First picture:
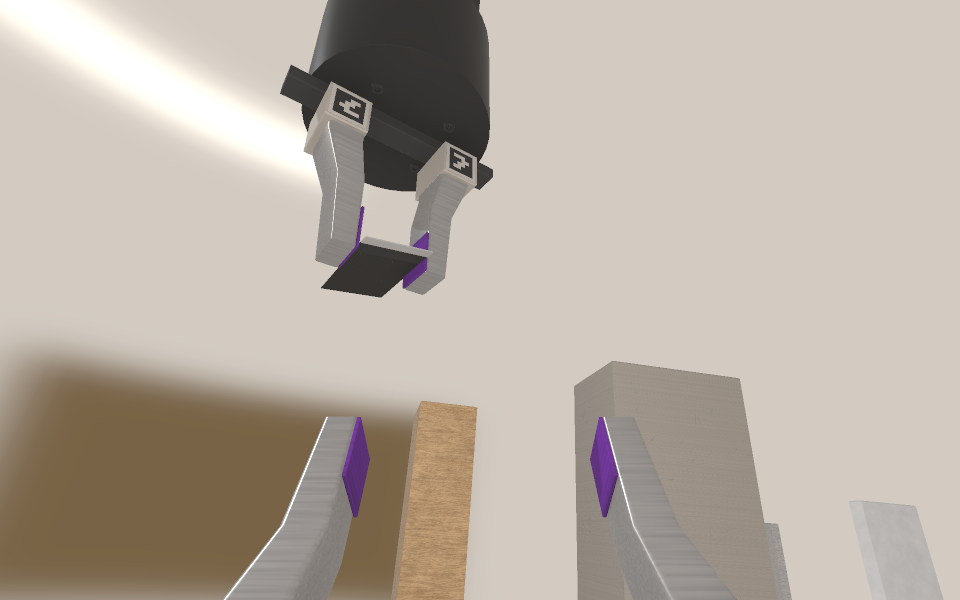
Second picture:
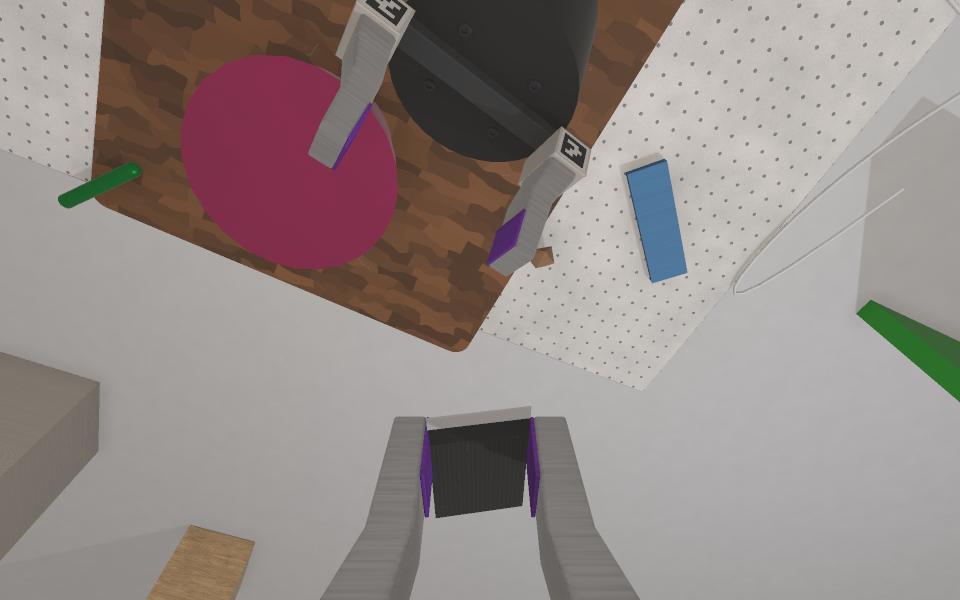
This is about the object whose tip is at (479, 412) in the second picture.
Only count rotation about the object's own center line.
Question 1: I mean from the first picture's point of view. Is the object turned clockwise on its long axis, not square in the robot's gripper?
No

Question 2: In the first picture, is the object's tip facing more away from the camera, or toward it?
Toward
